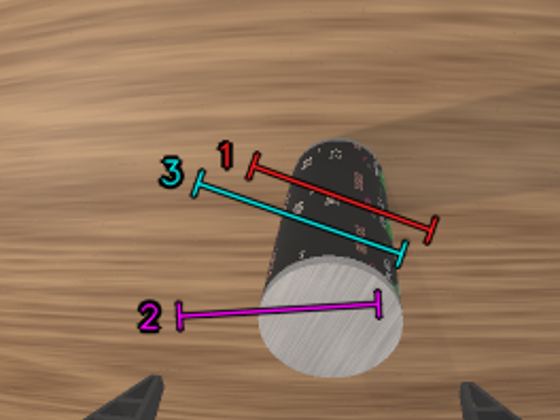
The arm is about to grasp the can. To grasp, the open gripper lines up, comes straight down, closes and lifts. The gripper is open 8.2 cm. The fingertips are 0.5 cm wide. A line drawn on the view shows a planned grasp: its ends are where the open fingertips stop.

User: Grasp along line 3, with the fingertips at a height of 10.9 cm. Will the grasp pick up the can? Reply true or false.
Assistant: false
